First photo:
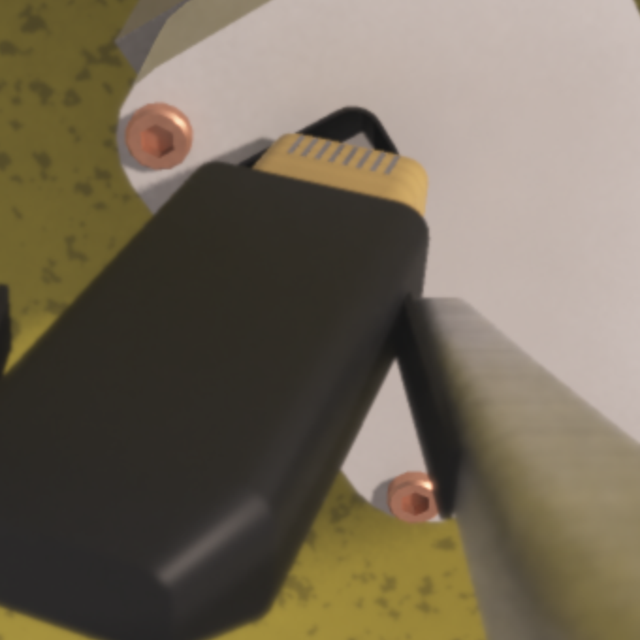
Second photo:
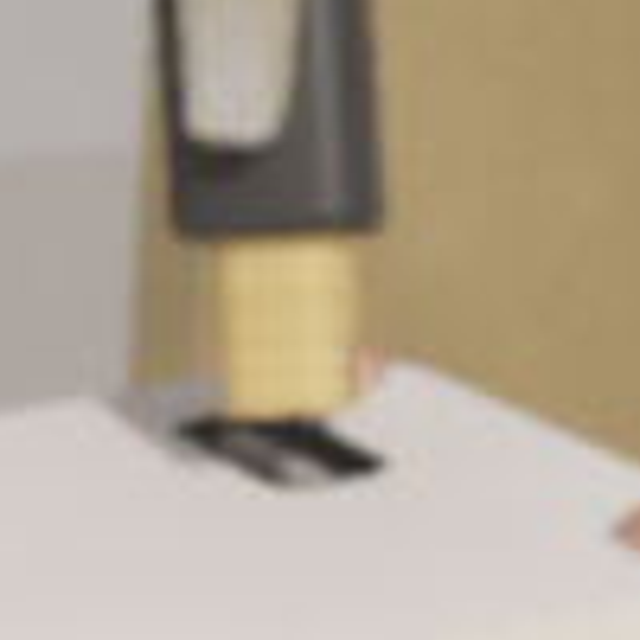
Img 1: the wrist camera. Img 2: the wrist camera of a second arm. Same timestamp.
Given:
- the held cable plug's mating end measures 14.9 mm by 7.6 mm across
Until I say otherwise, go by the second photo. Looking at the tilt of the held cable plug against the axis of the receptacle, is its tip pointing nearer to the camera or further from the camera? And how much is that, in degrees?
nearer, 17°
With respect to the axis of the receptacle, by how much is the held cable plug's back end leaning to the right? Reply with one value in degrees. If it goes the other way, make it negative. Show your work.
Tip at (293, 411)
10 mm back along its center line: (283, 252)
If it were straight, that would be at (290, 257)
The difference has a component of 7.1 px to the left
At about 16.4 px/mm, that's 7.1 / 16.4 = 0.4 mm
Its back end leans asin(0.4 / 10) = 2° that way, so its tip points to the right
=> -2
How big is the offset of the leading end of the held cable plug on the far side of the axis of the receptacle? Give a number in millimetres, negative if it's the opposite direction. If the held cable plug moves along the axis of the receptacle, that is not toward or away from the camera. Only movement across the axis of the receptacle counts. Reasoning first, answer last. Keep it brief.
The second photo: tip at (293, 411), receptacle at (278, 446)
The first photo: tip at (348, 180), receptacle at (313, 174)
Let g be the gap along the axis, d the offset away from the second photo's camera, and s the offset to the right in the second photo
s ≈ 1.0 mm
In the second photo it looks 2.2 mm out along the axis: 0.95 g + 0.33 d = 2.2
In the first photo it looks 3.3 mm across the axis (right is positive): -0.99 d - 0.13 s = 3.3
Solving: g = 3.5 mm, d = -3.5 mm
=> -3.5
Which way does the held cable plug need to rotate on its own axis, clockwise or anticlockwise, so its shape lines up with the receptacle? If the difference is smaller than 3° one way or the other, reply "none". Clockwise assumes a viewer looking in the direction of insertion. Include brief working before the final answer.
Across its tip, its midline runs from (232, 415) to (354, 407)
Matched to the receptacle, that would run from (239, 415) to (346, 407)
So it's rolled about 34° clockwise
=> anticlockwise
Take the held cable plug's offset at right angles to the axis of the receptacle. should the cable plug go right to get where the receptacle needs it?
no
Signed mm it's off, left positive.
-1.0 mm
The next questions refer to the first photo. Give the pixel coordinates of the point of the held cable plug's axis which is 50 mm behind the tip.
(76, 572)
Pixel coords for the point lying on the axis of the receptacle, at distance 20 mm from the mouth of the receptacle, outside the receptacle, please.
(301, 281)
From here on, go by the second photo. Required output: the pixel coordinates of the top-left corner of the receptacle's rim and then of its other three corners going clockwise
(165, 425), (274, 404), (397, 469), (282, 492)
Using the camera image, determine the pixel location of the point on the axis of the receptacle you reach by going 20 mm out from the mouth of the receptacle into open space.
(271, 141)
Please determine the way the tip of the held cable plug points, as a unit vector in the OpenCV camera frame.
[0.07, 1.00, 0.02]
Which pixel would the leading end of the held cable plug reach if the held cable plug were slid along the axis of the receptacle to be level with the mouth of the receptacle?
(294, 464)
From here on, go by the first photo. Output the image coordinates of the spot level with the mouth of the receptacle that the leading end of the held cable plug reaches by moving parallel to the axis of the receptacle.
(349, 164)
